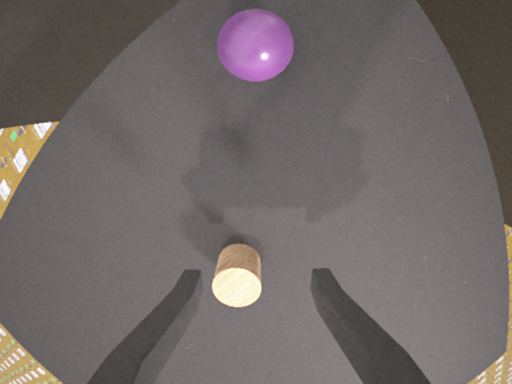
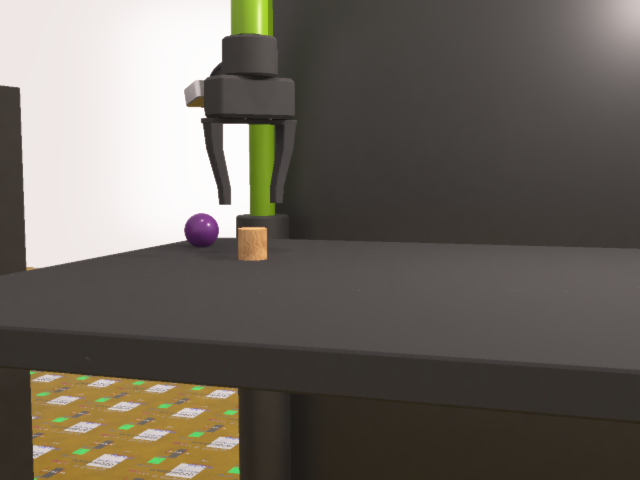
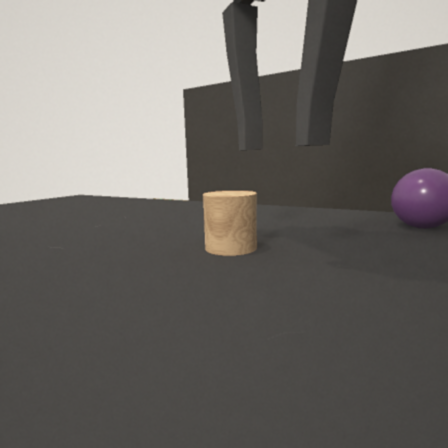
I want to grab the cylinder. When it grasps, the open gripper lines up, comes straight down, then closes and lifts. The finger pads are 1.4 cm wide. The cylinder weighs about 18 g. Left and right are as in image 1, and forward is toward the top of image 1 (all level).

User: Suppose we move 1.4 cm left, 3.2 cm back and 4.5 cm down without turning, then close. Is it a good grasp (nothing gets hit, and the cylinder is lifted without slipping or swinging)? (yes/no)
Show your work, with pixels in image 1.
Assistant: Open fingertips: [198, 279] and [277, 280]
Their height above the table: 1.8 cm
Way in: clear.
The fingers overlap it by 1.8 cm from their tips.
Width at the pads: 3.2 cm
Once gripped, the pads press on it head-on.
Weight: about 18 g
Center of mass: [238, 274], 0.6 cm horizontally from the middle of where it's gripped
The pads can hold that.
Answer: yes

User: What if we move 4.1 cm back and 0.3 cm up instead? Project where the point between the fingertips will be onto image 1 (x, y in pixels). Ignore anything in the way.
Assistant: [256, 335]

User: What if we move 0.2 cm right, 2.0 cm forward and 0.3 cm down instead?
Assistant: [260, 247]

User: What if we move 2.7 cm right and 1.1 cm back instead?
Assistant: [304, 295]

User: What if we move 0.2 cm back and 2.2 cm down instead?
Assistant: [256, 263]

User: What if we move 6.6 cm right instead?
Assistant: [370, 275]

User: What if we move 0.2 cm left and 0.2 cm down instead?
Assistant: [253, 279]

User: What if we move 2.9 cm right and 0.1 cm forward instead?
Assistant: [309, 278]

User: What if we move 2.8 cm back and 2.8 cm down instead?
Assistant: [256, 290]
